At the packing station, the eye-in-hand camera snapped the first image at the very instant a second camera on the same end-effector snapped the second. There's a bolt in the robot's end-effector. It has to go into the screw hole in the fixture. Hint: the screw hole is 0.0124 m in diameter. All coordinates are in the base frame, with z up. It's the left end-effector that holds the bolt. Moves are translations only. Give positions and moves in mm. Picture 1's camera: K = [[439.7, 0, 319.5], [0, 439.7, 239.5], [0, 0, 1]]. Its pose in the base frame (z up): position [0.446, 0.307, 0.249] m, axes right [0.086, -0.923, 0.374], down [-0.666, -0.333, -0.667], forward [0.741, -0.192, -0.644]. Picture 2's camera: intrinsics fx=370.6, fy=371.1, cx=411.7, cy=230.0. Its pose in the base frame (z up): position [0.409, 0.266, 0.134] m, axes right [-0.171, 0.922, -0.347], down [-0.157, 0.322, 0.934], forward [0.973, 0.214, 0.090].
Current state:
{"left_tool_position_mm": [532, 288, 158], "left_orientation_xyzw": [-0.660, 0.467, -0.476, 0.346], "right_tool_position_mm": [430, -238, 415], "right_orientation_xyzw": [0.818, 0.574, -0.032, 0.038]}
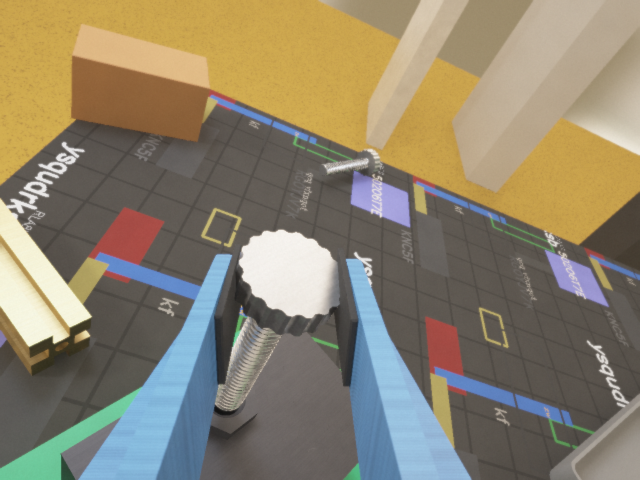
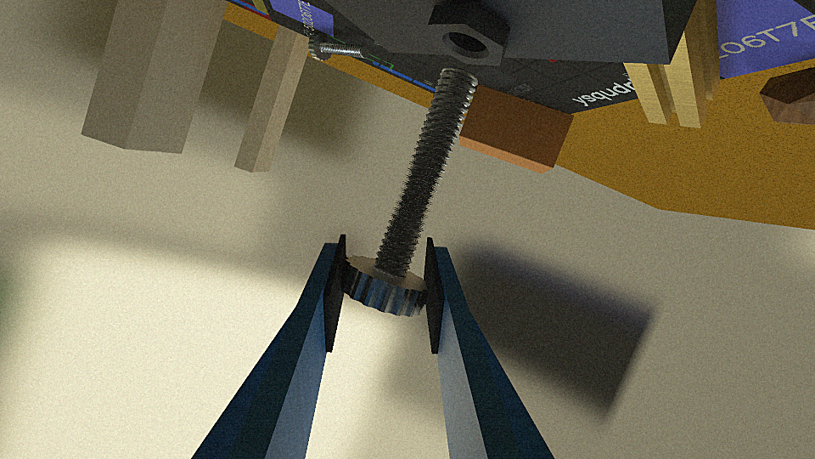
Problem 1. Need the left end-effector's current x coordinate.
532

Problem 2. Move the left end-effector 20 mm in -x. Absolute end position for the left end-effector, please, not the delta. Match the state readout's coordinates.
[512, 288, 158]

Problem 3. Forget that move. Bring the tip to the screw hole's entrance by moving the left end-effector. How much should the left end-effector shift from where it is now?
[4, -1, -10]
